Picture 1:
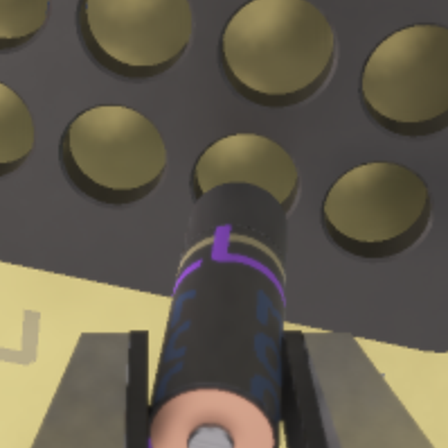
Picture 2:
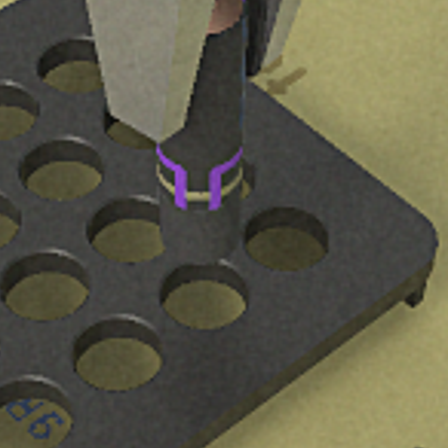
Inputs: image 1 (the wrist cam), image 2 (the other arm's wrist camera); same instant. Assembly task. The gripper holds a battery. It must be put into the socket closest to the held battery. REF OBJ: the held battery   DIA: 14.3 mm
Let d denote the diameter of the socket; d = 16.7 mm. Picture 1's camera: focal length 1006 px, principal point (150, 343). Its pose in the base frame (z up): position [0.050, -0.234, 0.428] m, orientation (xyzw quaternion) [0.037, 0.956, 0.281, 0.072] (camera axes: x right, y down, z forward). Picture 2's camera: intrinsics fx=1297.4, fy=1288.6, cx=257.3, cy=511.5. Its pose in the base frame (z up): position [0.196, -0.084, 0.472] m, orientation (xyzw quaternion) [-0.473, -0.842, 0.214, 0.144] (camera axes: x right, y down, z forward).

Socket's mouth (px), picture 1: (245, 185)
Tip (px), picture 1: (237, 226)
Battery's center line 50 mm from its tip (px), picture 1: (211, 440)
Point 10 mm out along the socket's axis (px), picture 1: (242, 213)
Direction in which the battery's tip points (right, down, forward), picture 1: [0.13, -0.54, 0.83]
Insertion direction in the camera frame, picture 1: [0.12, -0.54, 0.83]
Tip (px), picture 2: (200, 235)
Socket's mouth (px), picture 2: (204, 292)
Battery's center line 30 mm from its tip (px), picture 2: (199, 108)
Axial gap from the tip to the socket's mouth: 15.9 mm
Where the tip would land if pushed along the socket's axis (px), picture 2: (200, 292)
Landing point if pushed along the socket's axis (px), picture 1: (242, 181)

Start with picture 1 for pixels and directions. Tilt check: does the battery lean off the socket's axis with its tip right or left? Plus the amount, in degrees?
Right, 1 degree

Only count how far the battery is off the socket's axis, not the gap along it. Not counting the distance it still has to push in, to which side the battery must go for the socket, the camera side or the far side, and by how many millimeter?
To the far side, 0.7 mm.

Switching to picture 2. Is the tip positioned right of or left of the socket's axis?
Left

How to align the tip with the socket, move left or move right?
Right
